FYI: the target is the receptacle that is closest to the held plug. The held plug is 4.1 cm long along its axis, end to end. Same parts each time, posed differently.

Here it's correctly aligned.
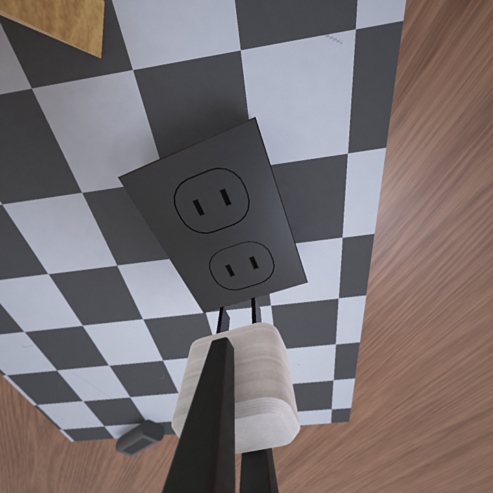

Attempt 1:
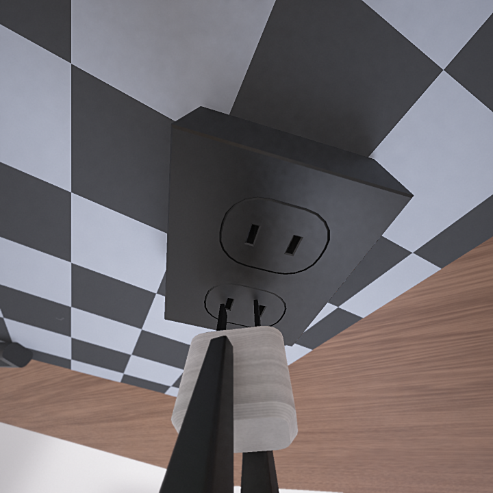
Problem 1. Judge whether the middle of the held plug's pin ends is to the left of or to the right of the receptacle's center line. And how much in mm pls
1.7 mm left
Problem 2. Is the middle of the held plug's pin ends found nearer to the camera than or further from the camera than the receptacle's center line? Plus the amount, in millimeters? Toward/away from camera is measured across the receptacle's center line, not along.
2.0 mm nearer
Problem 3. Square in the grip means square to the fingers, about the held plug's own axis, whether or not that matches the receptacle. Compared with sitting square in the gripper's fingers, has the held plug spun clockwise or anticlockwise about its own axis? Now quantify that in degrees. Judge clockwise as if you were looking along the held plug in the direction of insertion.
12 degrees clockwise
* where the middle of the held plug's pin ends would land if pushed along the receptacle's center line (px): [240, 304]
